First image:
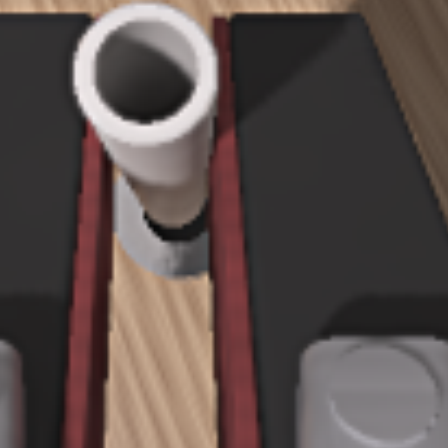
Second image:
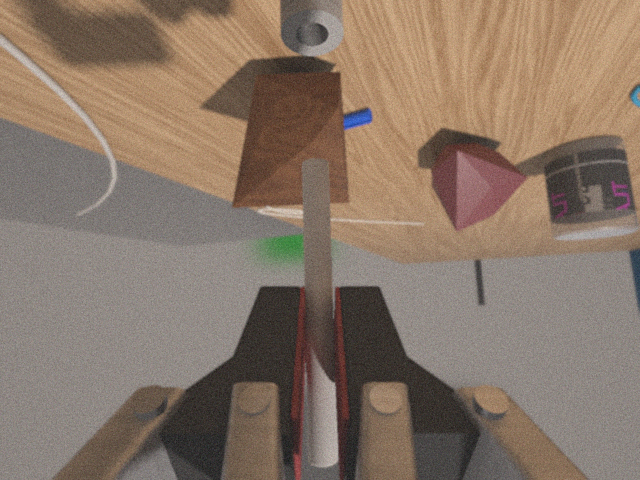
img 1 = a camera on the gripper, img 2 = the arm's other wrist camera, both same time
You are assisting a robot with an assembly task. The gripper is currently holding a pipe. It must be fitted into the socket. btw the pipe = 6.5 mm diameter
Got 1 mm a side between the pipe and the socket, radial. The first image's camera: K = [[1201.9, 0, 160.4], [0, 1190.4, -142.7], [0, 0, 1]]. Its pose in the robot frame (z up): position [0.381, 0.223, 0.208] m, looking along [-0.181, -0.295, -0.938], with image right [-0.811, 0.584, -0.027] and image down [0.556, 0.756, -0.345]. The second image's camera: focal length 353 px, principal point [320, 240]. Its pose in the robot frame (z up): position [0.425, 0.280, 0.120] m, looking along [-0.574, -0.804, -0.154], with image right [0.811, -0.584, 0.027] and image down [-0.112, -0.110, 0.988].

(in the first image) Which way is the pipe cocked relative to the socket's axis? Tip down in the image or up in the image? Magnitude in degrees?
0°
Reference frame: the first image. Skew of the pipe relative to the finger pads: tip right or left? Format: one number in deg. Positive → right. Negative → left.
2
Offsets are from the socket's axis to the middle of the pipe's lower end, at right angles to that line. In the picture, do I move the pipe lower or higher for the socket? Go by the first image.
Move it higher in the picture.
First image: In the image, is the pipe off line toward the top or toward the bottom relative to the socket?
Toward the bottom
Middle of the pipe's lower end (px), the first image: [172, 191]
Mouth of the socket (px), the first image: [177, 208]
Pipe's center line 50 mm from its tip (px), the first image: [156, 120]
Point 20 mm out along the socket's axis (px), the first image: [174, 195]
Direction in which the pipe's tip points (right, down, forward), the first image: [0.03, 0.34, 0.94]
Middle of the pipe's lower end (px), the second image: [315, 163]
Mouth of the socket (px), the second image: [312, 34]
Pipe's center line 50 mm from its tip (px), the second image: [321, 380]
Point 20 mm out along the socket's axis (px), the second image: [313, 106]
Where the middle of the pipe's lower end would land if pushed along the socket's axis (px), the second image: [312, 32]
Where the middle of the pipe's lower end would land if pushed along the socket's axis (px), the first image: [177, 214]
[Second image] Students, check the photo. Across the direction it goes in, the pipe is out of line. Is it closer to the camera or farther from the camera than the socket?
Closer
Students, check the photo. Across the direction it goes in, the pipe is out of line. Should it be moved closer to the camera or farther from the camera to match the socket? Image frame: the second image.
Farther
